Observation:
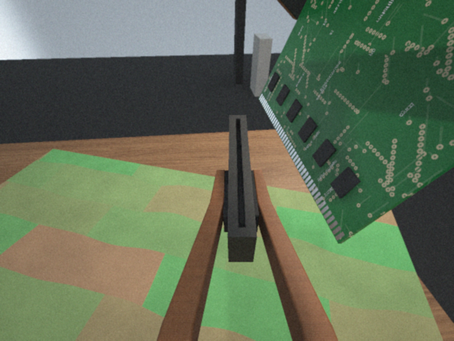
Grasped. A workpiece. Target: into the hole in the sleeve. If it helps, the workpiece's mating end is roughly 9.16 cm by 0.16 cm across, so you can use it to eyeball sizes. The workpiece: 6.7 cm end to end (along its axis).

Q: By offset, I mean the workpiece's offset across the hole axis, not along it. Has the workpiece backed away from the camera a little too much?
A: No
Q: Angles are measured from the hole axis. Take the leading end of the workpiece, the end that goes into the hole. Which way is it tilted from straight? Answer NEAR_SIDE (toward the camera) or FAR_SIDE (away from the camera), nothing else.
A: NEAR_SIDE
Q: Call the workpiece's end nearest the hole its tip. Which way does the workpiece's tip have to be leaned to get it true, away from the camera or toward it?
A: Away
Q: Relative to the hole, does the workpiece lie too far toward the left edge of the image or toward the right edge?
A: It lies too far toward the right edge.
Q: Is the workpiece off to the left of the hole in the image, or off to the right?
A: It's off to the right.
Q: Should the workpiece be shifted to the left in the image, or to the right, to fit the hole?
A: It should be shifted to the left.
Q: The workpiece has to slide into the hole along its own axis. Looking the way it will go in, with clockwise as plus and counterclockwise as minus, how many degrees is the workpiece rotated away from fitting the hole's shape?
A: -12°
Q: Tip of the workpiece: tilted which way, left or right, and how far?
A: 21° to the left
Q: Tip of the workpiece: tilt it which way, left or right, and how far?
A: 21° to the right
